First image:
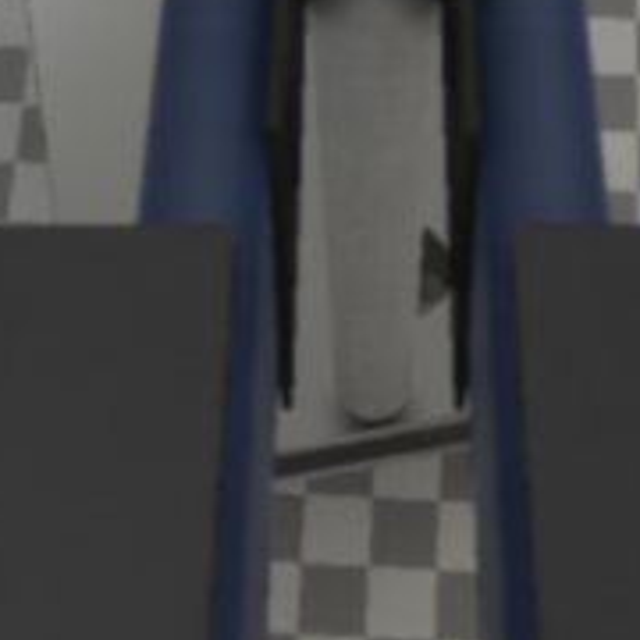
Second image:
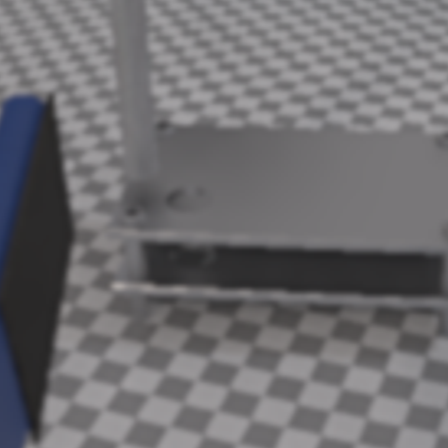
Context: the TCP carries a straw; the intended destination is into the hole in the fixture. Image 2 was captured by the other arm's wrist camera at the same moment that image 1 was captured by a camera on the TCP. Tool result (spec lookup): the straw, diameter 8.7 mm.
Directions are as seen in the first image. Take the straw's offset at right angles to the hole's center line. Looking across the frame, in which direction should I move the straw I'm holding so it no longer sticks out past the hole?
To the right.
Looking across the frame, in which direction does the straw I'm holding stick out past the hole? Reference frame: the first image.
To the left.
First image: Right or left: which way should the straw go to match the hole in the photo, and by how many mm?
Right, 3.0 mm
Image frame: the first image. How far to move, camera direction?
14.1 mm away from the camera.
